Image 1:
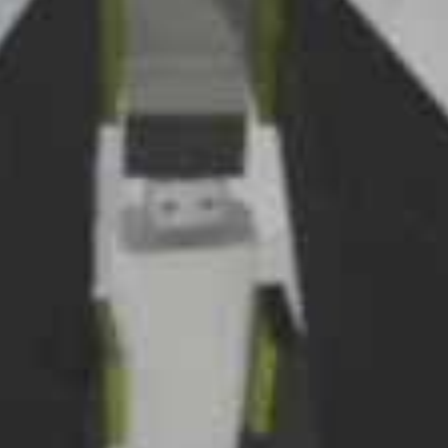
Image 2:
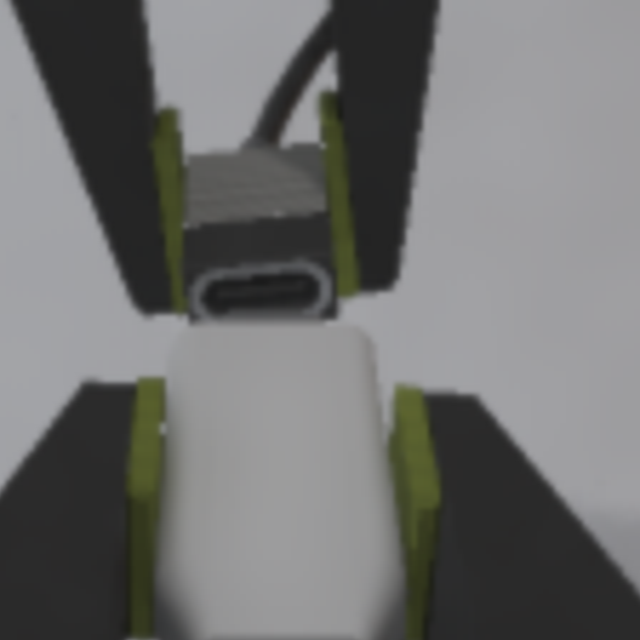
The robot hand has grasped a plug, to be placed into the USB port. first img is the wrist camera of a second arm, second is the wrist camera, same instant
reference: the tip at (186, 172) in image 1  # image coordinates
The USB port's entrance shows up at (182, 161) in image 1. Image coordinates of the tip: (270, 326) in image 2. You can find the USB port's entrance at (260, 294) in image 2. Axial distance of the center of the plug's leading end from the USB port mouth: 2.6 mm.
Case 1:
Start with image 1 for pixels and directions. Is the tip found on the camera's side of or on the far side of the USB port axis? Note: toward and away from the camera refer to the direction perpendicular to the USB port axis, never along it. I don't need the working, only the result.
Far side
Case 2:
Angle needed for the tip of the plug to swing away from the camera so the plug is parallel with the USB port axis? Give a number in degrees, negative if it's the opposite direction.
0
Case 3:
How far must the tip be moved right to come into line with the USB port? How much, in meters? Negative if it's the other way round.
-0.0004
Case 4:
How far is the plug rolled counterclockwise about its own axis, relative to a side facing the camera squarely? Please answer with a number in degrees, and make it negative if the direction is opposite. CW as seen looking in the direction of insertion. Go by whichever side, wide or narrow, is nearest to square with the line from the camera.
-10
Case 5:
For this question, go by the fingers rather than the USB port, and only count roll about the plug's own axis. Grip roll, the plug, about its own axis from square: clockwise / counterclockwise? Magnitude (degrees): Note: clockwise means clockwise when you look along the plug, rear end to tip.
Counterclockwise, 2°
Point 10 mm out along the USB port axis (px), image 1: (180, 237)
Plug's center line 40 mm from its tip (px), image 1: (177, 427)
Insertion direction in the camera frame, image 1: [0.00, -0.85, -0.53]
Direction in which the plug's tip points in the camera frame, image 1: [0.00, -0.85, -0.53]
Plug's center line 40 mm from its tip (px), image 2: (281, 636)
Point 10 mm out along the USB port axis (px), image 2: (262, 353)
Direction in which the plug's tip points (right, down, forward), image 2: [0.02, -0.46, 0.89]
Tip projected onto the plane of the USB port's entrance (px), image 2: (269, 311)
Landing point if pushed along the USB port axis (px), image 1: (187, 151)
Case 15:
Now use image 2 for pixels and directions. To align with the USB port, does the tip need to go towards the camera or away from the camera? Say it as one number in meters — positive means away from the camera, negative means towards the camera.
-0.0014
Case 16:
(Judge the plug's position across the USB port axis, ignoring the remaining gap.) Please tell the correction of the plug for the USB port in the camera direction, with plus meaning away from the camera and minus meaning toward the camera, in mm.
-1.4 mm
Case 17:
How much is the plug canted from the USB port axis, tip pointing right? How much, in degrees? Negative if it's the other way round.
0
